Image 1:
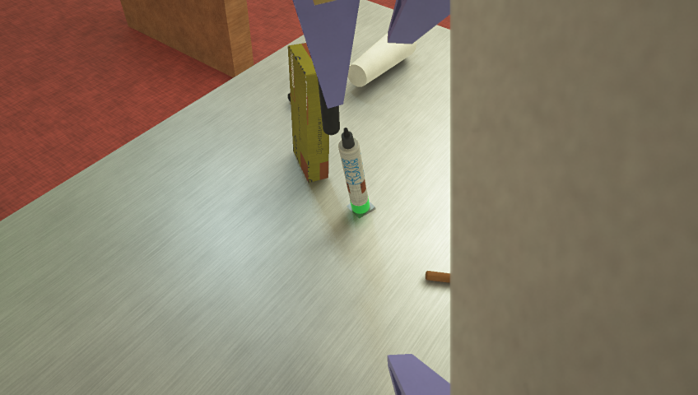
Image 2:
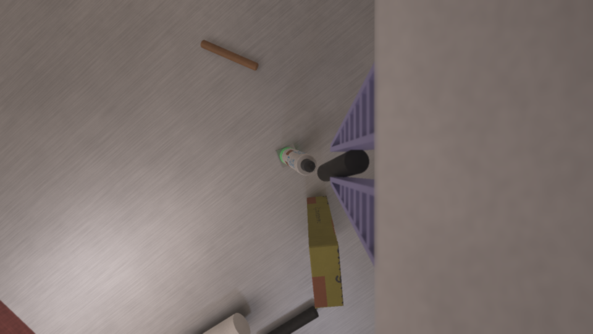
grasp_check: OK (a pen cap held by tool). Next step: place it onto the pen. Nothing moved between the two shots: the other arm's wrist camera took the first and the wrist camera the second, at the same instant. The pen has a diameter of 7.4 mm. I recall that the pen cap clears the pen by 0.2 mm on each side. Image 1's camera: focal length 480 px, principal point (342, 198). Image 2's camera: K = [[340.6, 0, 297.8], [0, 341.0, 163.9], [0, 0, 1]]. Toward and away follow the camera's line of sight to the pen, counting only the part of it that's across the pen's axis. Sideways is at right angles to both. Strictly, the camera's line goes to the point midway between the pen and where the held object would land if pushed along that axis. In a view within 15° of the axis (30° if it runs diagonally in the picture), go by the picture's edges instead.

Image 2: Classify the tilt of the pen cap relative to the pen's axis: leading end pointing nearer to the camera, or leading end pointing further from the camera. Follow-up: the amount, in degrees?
Further, 9 deg
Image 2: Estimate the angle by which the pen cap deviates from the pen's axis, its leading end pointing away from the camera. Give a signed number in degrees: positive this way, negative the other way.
9
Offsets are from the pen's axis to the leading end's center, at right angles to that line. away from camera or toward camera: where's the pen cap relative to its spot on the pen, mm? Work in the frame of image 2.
away from camera, 8.0 mm
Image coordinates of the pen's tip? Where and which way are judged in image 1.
(345, 128)
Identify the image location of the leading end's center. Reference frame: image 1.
(331, 128)
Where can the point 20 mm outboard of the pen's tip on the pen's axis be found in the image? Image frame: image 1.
(340, 103)
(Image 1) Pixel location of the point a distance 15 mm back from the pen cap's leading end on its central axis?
(330, 112)
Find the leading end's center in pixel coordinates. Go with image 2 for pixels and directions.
(325, 172)
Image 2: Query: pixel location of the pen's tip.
(311, 167)
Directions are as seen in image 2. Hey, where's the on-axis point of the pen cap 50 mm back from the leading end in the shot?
(351, 163)
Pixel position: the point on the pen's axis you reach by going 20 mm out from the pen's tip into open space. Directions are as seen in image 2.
(321, 172)
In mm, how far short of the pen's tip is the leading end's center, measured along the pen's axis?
1.1 mm
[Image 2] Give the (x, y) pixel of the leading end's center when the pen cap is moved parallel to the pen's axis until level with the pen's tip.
(325, 172)
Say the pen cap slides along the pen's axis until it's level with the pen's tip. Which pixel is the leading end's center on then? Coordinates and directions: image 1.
(331, 129)
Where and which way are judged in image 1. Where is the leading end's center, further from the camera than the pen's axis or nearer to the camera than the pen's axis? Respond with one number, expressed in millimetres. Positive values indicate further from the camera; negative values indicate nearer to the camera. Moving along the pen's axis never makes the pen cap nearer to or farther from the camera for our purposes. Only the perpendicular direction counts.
1.9
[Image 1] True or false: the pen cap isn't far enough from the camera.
False
